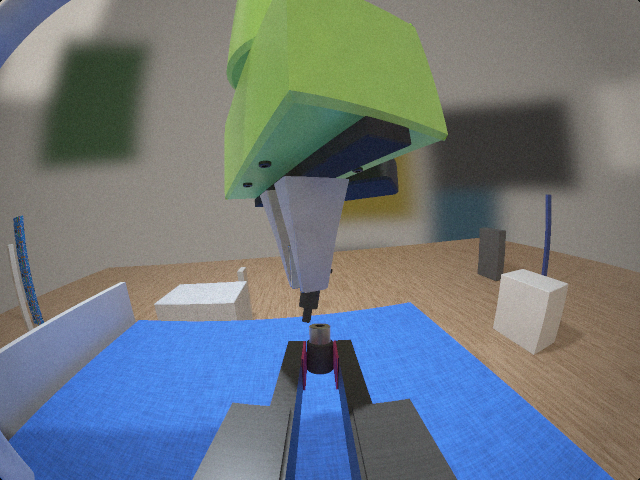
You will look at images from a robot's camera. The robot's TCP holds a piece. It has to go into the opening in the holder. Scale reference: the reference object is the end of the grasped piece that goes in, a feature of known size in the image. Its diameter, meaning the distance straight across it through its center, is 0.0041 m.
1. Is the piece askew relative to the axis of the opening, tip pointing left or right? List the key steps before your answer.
Tip at (306, 321)
10 mm back along its center line: (308, 301)
If it were straight, that would be at (305, 301)
The difference has a component of 3.0 px right
At about 2.11 px/mm, that's 3.0 / 2.11 = 1.4 mm
Its back end leans asin(1.4 / 10) = 8° that way, so its tip points left
=> Left

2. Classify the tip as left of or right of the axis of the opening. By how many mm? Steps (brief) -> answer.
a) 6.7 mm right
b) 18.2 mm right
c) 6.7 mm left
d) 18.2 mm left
Tip at (306, 321), opening at (319, 325)
Gap along the axis ≈ 2.8 mm
Pushed straight in, it lands at (306, 327)
Its miss has a component of 13.7 px left
Scale that way ≈ 2.06 px/mm
Offset = 13.7 / 2.06 = 6.7 mm
=> c

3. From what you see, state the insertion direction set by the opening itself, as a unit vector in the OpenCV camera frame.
[0.00, 1.00, -0.08]

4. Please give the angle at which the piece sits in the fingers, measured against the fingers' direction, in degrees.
14 degrees

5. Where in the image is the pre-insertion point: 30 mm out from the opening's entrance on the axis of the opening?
(319, 265)

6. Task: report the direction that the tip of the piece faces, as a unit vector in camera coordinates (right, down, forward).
[-0.14, 0.99, -0.10]
